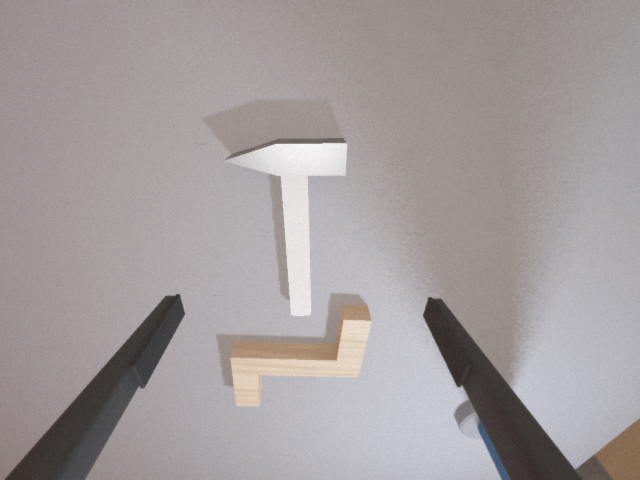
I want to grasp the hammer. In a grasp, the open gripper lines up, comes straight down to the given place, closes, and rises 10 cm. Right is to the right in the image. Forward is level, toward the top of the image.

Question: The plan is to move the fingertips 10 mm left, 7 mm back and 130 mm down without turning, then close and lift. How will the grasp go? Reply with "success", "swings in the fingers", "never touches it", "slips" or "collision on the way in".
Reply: success
